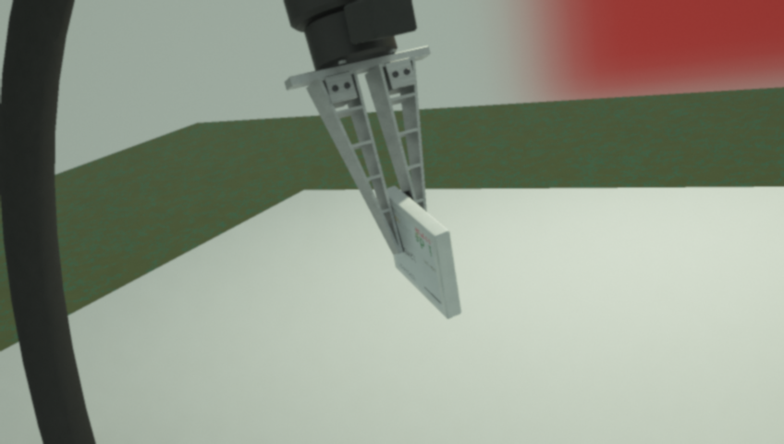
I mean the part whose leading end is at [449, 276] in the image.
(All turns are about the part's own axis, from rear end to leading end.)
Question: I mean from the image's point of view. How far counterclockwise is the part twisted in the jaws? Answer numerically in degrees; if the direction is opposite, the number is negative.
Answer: +6

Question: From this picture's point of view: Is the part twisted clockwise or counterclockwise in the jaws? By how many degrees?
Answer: 6° counterclockwise

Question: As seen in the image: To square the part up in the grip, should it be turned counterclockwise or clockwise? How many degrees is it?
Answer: 6° clockwise

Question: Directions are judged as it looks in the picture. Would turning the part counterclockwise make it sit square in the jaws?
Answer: no
